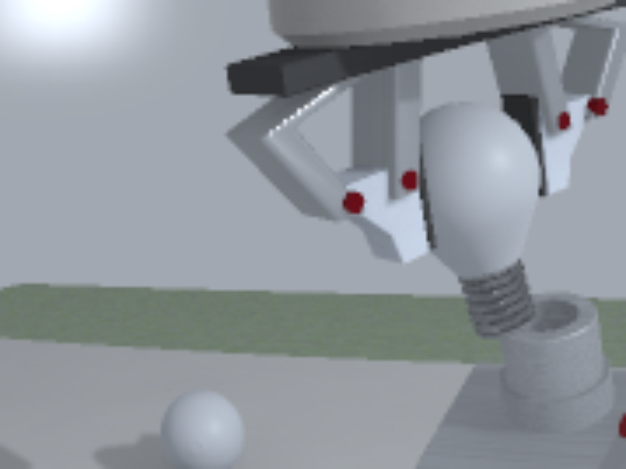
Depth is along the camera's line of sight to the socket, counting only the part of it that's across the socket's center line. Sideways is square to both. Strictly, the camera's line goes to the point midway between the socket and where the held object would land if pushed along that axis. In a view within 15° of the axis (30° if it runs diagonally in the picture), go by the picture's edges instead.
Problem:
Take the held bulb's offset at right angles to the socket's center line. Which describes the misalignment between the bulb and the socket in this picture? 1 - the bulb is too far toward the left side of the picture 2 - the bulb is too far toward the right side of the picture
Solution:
1

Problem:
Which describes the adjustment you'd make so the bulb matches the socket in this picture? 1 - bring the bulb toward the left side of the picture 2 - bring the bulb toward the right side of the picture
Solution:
2

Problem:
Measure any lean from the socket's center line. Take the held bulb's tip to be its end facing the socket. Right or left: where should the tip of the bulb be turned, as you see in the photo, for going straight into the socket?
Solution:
left

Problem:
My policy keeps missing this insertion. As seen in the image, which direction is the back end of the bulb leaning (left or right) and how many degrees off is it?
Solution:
Left, 8.2 degrees

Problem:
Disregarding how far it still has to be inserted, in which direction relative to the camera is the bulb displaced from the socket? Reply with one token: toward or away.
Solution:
toward

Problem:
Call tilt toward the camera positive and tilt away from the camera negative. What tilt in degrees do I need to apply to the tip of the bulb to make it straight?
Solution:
-6.7°

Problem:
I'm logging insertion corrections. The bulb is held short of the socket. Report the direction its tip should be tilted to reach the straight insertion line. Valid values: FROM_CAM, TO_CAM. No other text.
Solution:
FROM_CAM

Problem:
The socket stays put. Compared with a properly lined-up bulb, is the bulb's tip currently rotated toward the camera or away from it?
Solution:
The tip is rotated 6.7° toward the camera.
